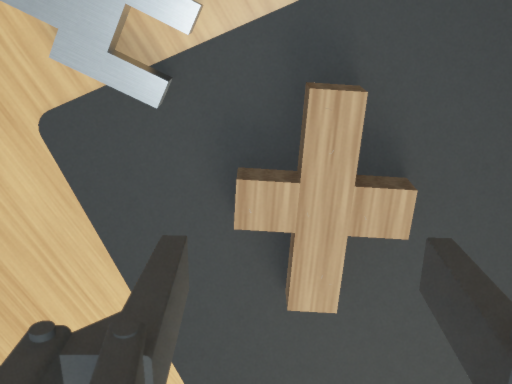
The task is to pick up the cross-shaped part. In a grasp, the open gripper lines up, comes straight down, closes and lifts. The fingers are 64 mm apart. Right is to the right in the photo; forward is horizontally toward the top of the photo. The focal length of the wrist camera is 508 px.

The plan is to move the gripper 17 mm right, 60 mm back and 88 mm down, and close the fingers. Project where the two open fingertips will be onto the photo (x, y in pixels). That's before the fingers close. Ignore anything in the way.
[253, 285] and [387, 286]

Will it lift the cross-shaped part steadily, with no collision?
Yes

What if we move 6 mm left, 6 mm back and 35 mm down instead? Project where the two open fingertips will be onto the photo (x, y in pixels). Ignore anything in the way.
[183, 229] and [371, 230]

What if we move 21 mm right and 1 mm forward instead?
[263, 259] and [498, 261]

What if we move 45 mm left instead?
[25, 262] and [259, 264]

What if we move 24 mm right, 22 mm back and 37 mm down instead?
[272, 267] and [452, 268]

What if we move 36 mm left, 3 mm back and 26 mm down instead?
[86, 233] and [284, 235]

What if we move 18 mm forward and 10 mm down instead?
[189, 189] and [419, 192]

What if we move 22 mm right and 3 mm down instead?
[270, 258] and [500, 260]

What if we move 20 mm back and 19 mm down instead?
[198, 290] and [397, 291]
